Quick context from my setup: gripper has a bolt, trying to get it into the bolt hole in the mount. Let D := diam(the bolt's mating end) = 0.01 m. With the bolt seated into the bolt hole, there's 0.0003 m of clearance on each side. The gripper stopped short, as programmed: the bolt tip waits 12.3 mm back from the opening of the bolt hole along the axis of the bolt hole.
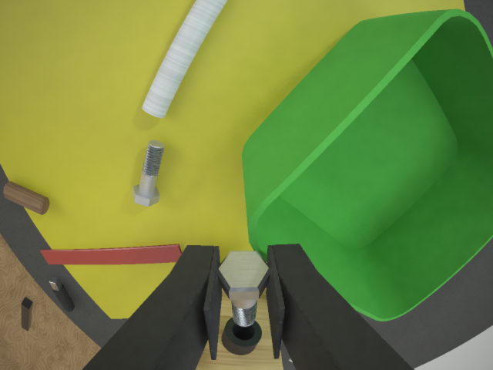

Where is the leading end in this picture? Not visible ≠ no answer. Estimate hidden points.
(244, 316)

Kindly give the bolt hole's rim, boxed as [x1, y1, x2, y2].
[232, 321, 254, 340]

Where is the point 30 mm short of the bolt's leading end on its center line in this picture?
(243, 281)

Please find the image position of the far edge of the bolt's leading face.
(248, 307)

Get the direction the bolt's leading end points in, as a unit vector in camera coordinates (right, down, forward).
[0.00, 0.79, 0.61]

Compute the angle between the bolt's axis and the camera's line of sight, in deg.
23°

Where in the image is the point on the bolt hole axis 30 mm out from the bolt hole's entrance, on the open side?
(261, 292)

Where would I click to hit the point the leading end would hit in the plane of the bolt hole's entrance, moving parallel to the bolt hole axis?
(238, 330)

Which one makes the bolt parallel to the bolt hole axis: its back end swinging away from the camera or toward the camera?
away

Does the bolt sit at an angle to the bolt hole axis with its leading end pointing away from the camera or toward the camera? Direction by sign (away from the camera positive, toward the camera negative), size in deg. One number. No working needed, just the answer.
14

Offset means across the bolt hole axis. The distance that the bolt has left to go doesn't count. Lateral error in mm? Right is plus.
-2.2 mm

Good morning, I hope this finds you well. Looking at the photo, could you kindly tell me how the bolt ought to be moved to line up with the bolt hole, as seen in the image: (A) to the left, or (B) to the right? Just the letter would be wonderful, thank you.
B

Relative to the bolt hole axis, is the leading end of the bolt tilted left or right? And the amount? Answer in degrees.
right, 9°

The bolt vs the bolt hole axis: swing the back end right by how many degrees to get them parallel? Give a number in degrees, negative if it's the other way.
9

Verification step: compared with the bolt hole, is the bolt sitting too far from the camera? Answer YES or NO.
NO

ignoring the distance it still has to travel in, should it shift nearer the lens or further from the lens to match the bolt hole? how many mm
further from the lens, 1.1 mm

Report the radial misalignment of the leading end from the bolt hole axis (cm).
0.25 cm
